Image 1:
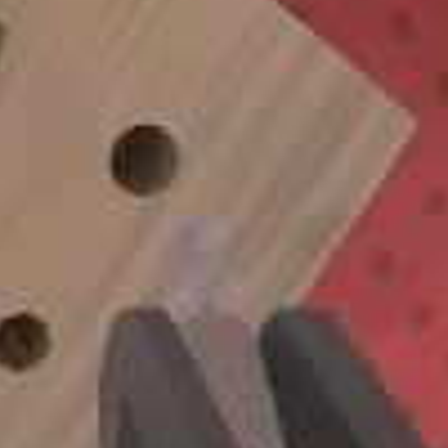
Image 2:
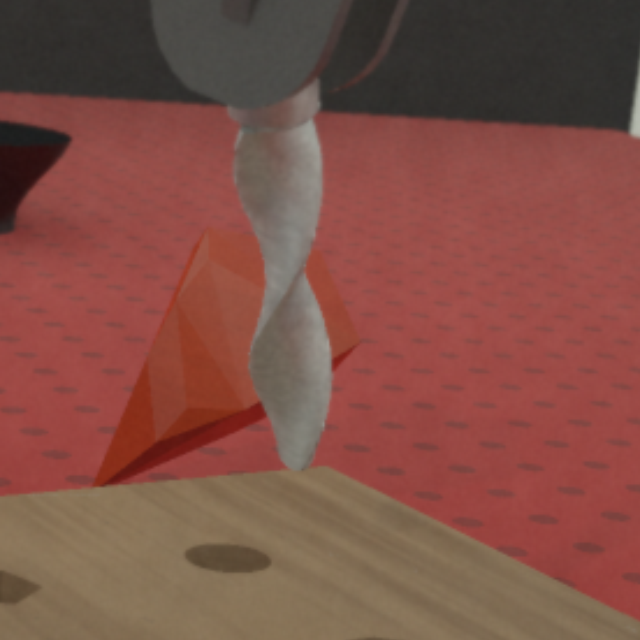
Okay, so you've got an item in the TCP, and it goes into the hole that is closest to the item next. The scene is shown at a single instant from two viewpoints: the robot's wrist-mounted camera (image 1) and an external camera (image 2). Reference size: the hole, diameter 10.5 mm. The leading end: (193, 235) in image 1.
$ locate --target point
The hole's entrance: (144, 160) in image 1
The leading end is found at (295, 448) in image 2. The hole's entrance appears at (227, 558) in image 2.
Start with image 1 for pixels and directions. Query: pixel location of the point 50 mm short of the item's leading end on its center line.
(217, 388)
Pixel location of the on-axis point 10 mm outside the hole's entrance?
(170, 178)
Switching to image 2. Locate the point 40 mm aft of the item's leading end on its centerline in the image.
(275, 128)
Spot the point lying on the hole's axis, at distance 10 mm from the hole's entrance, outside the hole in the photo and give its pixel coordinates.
(235, 478)
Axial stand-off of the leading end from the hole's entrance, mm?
14.5 mm
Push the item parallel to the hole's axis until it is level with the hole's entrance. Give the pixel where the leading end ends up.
(283, 565)
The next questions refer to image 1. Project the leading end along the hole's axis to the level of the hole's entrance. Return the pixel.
(155, 204)
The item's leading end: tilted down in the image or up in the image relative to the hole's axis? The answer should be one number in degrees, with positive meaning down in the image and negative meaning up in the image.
0
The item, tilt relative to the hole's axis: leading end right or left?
right
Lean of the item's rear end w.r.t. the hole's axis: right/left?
left
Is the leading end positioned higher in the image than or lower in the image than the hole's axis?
lower
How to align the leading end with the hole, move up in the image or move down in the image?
up
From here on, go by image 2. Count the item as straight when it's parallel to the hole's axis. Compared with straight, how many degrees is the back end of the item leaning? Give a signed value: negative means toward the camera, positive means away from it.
-18°
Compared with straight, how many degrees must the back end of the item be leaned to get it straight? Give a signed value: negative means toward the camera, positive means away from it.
+18°
